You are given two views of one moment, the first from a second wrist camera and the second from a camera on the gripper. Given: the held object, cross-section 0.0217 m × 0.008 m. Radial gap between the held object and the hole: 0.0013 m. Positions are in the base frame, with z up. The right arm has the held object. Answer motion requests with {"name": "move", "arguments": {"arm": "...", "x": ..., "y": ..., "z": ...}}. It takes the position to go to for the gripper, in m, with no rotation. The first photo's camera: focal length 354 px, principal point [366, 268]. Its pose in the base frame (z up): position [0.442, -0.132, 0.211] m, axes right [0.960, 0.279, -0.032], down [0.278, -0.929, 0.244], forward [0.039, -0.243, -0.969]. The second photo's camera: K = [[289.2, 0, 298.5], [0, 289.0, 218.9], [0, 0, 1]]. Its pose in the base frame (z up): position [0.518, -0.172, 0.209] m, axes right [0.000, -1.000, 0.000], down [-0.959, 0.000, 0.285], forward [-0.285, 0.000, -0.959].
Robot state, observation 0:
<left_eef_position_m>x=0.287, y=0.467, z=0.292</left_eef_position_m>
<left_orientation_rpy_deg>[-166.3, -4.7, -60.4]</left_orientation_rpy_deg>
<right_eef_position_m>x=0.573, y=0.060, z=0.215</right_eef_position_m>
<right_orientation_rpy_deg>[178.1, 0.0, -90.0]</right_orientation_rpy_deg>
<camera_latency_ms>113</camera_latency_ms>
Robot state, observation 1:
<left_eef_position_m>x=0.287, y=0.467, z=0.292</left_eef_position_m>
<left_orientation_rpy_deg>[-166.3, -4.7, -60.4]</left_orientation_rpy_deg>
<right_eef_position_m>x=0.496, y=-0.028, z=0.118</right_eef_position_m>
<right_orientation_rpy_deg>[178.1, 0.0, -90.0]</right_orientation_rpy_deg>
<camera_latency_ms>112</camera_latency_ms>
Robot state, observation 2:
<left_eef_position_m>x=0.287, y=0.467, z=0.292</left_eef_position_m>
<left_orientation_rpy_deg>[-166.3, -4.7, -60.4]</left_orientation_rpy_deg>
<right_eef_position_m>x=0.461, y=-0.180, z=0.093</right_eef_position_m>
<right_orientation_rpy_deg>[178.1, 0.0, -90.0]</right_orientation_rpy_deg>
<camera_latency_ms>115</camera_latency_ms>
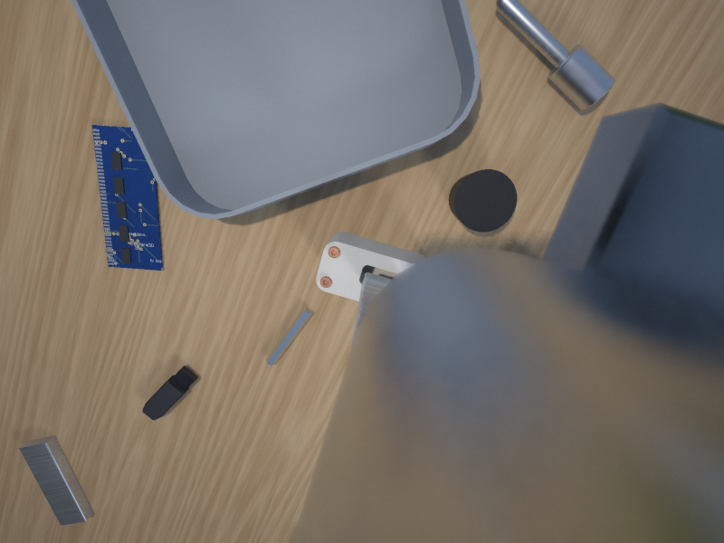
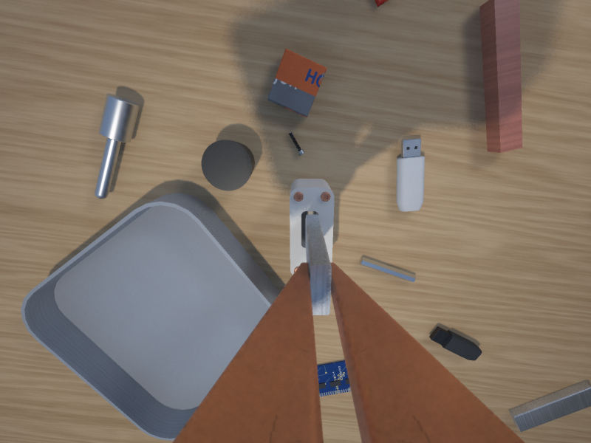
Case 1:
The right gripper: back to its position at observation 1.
{"name": "move", "arguments": {"arm": "right", "x": 0.496, "y": -0.028, "z": 0.118}}

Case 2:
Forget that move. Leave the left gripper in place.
{"name": "move", "arguments": {"arm": "left", "x": 0.287, "y": 0.467, "z": 0.292}}

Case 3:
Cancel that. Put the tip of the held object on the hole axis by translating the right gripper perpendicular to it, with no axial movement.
{"name": "move", "arguments": {"arm": "right", "x": 0.461, "y": -0.179, "z": 0.093}}
